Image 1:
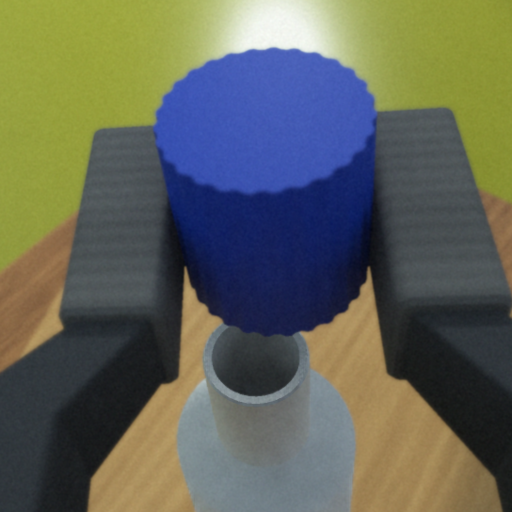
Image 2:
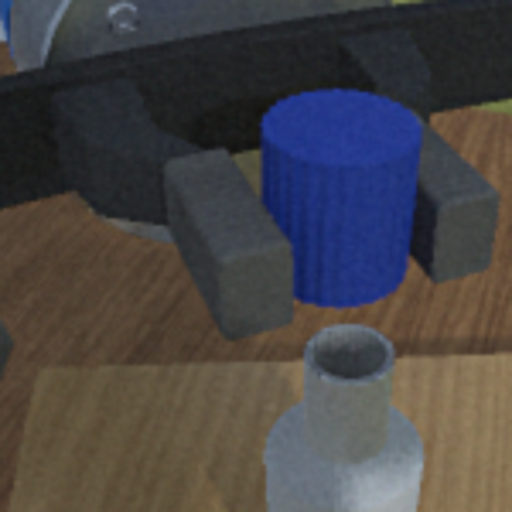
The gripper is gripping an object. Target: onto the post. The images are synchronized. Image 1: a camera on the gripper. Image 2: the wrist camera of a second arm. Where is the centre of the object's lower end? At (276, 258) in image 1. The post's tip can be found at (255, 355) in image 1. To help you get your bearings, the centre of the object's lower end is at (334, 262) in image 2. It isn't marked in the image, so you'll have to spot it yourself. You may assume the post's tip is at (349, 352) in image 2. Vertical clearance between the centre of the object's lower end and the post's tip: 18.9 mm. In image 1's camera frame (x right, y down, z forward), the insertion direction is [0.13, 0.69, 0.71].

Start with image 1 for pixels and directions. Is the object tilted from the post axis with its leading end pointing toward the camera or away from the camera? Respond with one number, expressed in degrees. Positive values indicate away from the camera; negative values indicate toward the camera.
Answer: 0
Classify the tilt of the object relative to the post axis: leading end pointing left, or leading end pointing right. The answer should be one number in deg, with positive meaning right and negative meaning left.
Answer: 1
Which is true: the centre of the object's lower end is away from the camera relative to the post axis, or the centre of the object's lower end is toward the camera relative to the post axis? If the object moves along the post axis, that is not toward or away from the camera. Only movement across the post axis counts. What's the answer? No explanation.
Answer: Away
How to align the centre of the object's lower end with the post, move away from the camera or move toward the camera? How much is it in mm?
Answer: Toward, 0.7 mm
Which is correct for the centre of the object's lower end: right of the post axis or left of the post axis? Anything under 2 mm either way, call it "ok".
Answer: Right
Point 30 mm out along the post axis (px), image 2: (358, 185)
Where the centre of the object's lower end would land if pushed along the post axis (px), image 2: (331, 362)
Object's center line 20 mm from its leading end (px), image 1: (263, 123)
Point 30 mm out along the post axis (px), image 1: (237, 198)
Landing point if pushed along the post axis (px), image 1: (282, 349)
